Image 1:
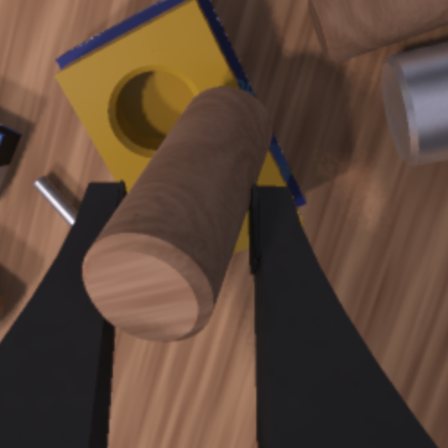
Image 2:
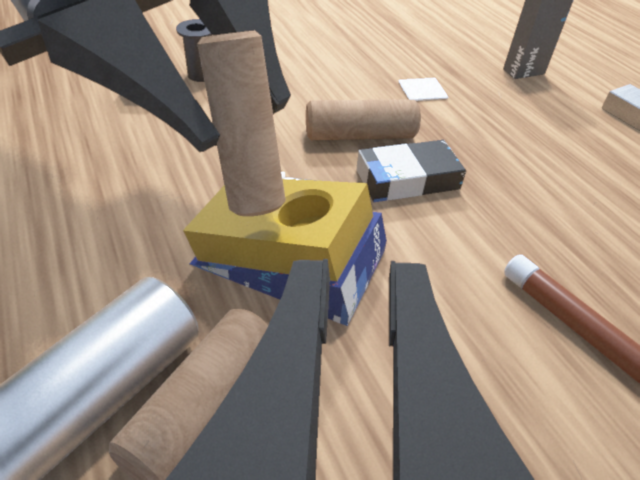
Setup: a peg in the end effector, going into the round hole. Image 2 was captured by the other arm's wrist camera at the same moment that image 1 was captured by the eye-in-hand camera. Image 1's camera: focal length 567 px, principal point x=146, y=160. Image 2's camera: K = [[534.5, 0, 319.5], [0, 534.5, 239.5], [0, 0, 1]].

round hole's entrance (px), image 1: x=155, y=113
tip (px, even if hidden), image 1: x=228, y=125
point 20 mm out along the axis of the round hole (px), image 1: x=149, y=134
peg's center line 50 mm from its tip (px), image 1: x=169, y=243
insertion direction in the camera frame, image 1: [0.09, -0.34, 0.94]
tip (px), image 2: x=258, y=208
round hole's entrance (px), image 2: x=302, y=207
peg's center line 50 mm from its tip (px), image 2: x=235, y=77
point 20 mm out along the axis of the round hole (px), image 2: x=290, y=167
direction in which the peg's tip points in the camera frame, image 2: [0.12, 0.92, 0.36]
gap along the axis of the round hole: 11.4 mm
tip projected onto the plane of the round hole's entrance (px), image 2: x=266, y=230
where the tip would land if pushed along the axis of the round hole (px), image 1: x=226, y=113
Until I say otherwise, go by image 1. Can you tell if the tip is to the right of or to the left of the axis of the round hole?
right
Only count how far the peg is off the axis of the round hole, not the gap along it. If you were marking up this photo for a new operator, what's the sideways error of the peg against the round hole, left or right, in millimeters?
Right, 19.2 mm
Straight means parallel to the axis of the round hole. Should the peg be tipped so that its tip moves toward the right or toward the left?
Its tip should move toward the left.
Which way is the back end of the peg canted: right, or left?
It's canted left.
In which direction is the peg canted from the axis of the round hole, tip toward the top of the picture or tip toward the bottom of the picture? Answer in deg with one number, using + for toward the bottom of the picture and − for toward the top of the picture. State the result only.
-10
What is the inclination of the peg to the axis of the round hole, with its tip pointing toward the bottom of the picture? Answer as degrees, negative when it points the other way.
-10
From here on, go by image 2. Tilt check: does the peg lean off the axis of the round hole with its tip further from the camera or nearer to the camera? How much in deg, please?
nearer, 15°
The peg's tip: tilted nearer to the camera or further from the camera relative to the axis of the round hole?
nearer
